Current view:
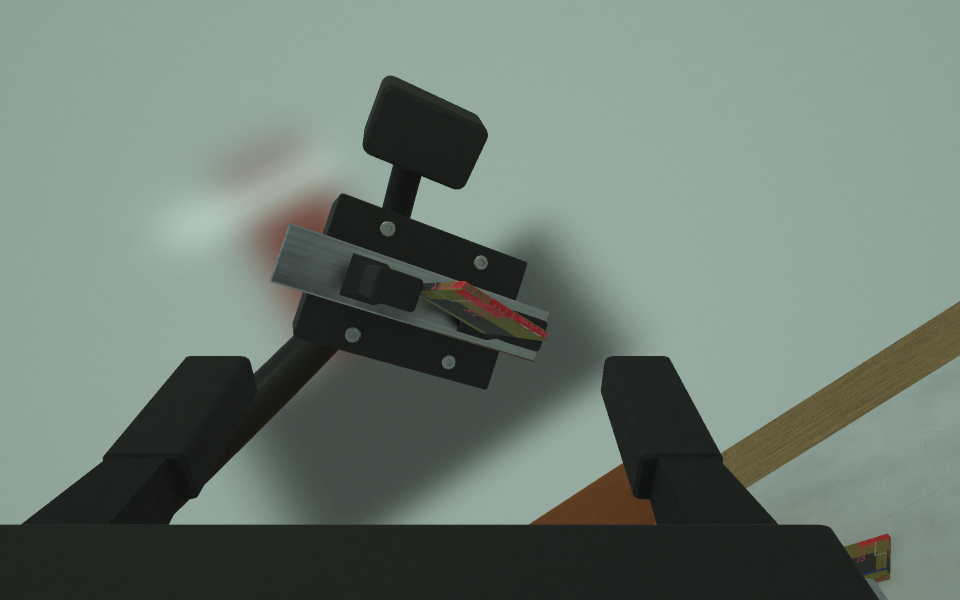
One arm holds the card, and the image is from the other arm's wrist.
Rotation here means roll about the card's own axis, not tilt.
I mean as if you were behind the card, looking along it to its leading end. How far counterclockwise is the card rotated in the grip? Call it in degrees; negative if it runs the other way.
+11
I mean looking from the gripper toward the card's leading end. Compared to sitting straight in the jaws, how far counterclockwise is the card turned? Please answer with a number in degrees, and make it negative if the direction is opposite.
+11
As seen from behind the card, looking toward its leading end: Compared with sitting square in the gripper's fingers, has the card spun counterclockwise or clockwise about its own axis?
counterclockwise
